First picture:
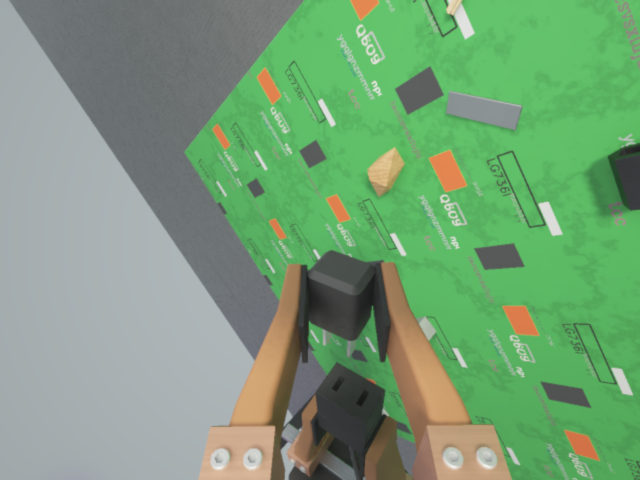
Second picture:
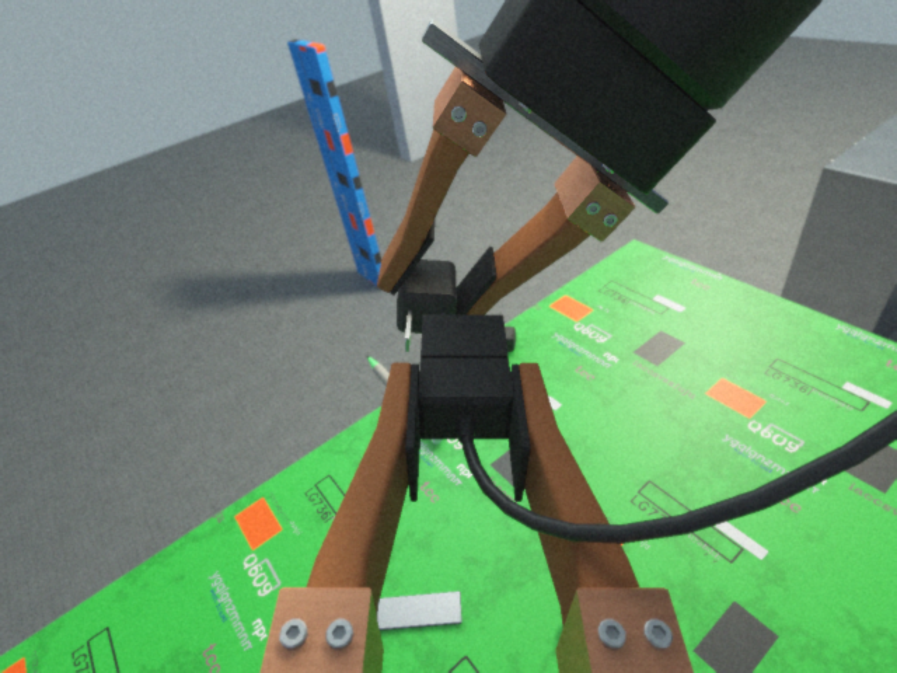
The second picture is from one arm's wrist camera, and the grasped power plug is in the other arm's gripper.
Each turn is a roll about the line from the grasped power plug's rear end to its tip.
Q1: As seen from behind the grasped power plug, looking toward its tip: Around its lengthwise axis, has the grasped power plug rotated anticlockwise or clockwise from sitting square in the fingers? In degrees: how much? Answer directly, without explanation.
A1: 30 degrees clockwise

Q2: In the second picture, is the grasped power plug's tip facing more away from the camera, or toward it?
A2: toward

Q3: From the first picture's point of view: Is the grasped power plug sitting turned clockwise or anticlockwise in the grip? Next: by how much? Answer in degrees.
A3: 30 degrees clockwise

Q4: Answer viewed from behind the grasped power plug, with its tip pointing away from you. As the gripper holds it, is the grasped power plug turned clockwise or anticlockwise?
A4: clockwise

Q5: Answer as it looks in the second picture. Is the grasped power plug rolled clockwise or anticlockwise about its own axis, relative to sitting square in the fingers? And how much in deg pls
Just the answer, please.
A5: 30 degrees anticlockwise
